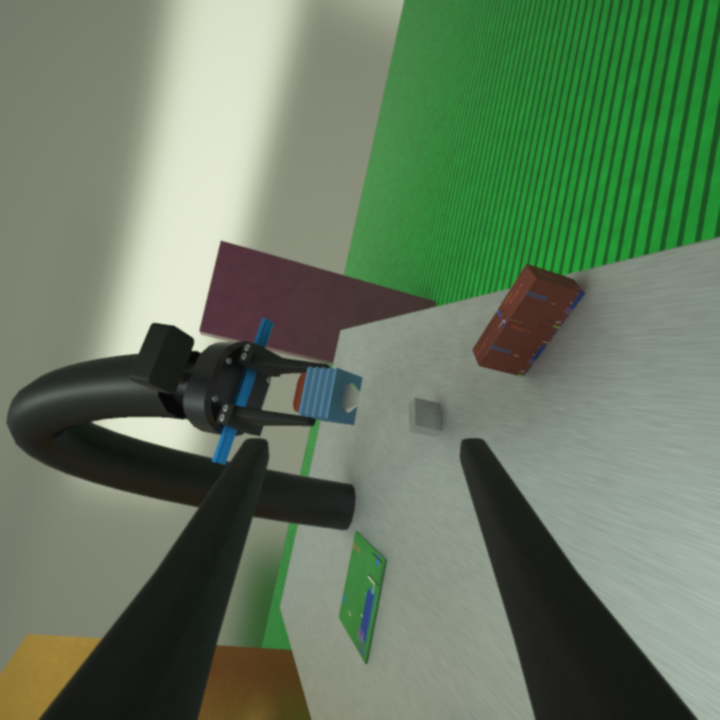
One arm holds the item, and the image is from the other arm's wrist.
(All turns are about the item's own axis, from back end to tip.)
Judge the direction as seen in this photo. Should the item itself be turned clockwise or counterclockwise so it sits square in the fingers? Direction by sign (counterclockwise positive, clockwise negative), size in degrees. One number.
-8

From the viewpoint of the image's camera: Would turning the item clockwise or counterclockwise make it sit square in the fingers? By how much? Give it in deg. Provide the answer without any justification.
8° clockwise

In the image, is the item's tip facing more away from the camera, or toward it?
Toward
